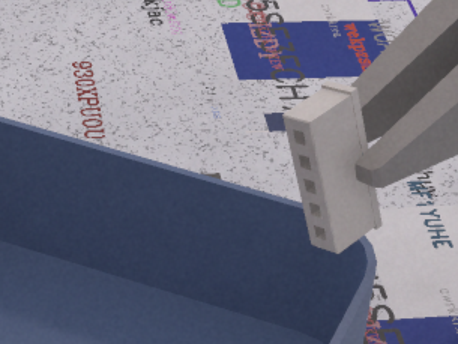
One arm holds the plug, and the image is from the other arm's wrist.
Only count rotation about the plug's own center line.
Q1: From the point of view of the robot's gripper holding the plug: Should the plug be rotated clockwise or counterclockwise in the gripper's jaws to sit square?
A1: Counterclockwise

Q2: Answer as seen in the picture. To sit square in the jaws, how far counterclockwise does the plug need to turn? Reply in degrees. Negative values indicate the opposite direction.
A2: -7

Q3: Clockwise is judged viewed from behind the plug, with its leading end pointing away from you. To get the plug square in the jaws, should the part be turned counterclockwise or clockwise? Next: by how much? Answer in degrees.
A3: 7° counterclockwise

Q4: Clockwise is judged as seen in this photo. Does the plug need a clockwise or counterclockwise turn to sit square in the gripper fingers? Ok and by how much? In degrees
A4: 7° clockwise
